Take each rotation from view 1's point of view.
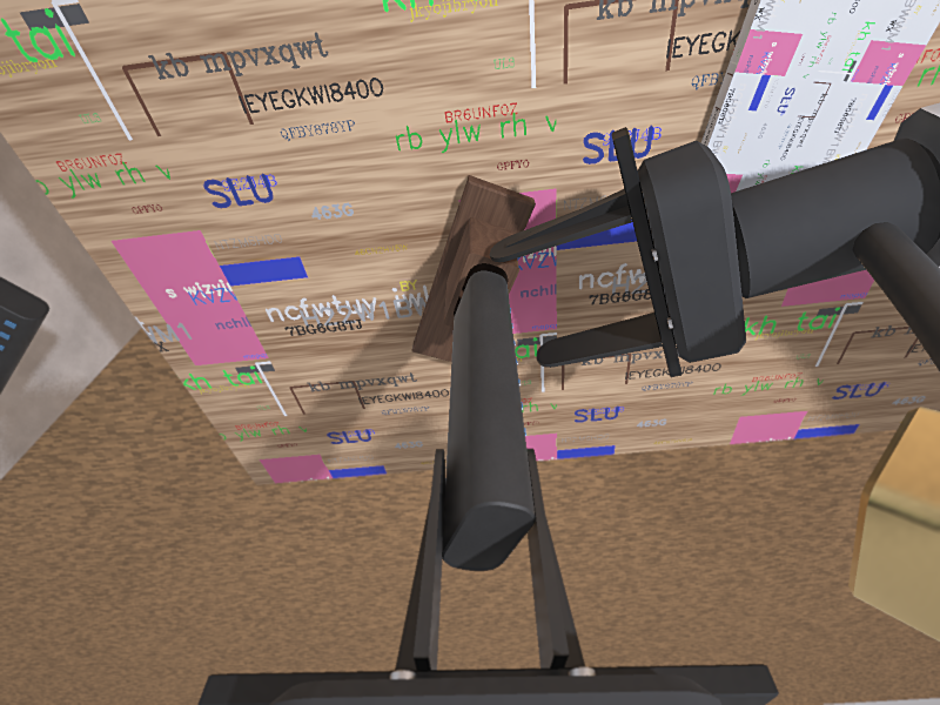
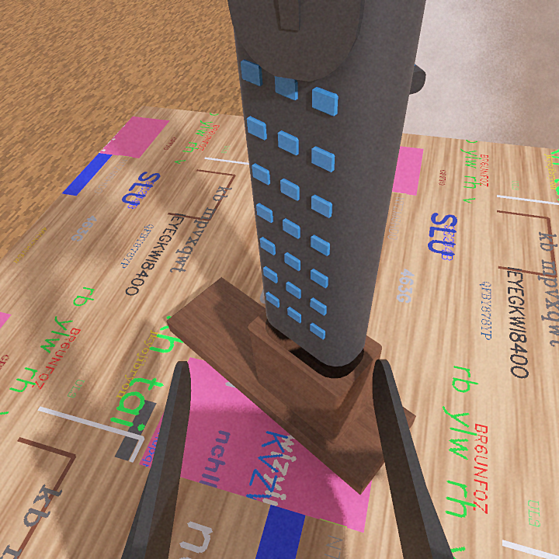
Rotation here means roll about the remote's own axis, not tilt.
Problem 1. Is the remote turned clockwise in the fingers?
yes
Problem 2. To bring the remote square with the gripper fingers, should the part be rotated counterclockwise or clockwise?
counterclockwise
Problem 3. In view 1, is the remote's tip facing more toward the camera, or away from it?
away
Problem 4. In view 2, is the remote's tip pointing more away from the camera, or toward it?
away
